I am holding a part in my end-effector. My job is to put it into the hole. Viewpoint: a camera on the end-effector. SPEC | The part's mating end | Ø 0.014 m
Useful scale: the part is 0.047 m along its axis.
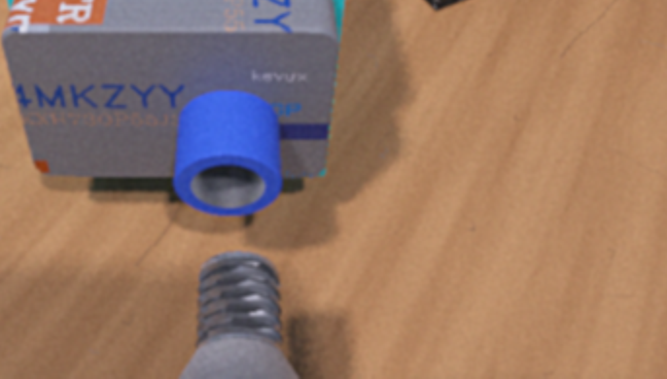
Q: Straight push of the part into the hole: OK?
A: No. Move the part 2.1 mm left and 6.4 mm away from the camera. Then guide it straight in.
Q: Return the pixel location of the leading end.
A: [239, 271]
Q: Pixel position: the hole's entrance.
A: [227, 186]
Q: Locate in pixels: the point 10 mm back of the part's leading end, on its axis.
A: [239, 332]
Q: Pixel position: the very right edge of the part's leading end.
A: [278, 271]
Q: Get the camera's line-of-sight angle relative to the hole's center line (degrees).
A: 56°
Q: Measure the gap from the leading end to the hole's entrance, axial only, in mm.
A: 20.4 mm
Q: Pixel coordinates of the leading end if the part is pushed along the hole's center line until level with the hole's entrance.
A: [238, 167]
